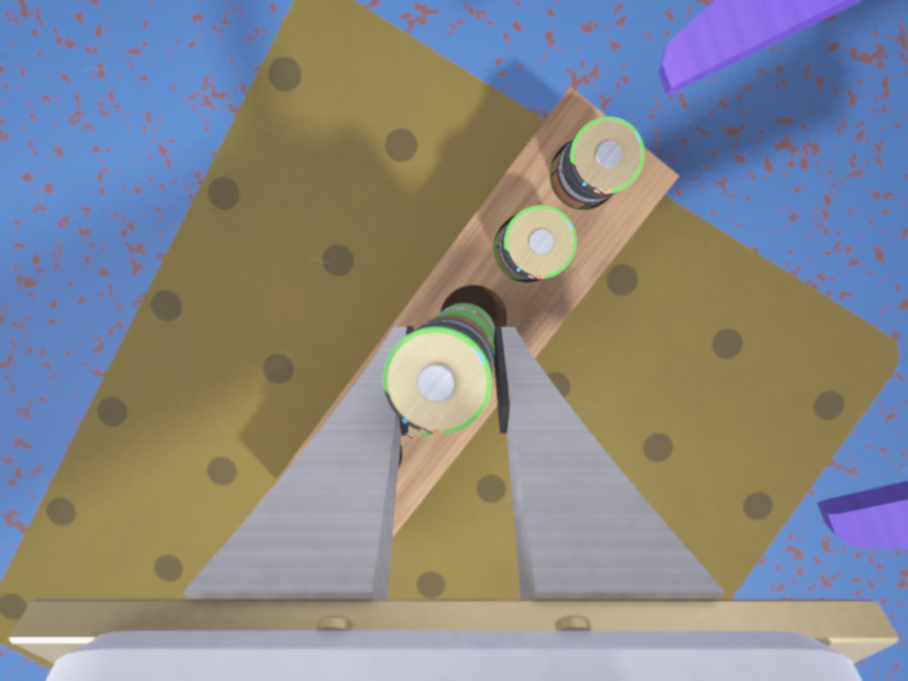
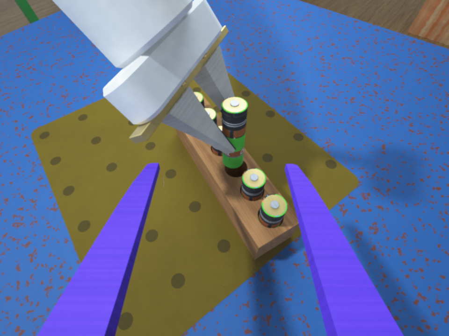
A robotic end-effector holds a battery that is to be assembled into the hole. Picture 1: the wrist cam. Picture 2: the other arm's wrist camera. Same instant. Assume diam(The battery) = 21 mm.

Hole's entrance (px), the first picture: [473, 318]
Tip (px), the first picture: [464, 334]
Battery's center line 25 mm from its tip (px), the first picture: [457, 346]
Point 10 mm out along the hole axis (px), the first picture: [474, 321]
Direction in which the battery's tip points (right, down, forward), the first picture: [0.10, -0.14, 0.99]
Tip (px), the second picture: [232, 160]
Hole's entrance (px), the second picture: [235, 167]
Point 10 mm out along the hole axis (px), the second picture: [236, 162]
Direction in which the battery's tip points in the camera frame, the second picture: [0.01, 0.61, 0.79]
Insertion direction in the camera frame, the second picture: [0.03, 0.53, 0.85]
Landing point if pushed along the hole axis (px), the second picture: [232, 163]
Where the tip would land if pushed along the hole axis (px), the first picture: [463, 332]
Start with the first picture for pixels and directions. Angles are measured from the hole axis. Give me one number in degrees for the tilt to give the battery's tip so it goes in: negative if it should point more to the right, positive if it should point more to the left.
+5°
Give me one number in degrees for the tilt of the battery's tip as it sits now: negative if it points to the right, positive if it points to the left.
-5°
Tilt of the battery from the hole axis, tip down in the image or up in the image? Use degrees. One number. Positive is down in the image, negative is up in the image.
-1
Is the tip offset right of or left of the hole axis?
Left
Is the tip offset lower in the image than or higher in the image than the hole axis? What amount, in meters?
0.005 m lower
